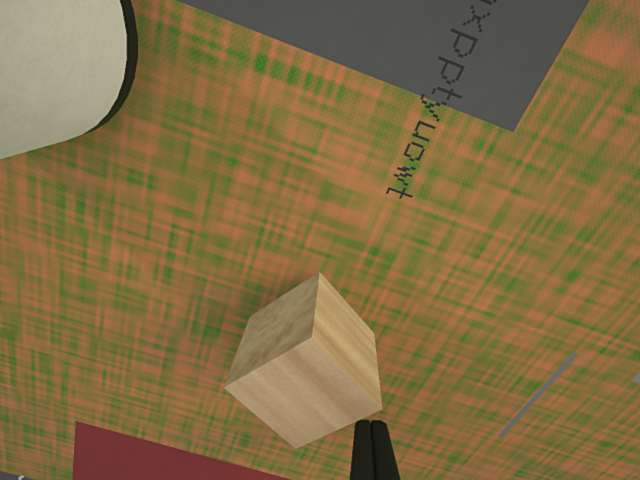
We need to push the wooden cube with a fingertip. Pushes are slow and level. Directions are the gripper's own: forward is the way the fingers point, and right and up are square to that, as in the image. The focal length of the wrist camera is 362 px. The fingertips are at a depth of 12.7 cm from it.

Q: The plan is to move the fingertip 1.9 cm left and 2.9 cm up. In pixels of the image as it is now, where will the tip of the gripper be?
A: (312, 365)

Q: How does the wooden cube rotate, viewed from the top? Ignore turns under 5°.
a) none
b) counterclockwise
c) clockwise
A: c

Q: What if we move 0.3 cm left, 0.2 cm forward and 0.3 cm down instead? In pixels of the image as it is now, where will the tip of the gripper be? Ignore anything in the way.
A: (361, 429)

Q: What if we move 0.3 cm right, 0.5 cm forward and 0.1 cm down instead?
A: (378, 419)
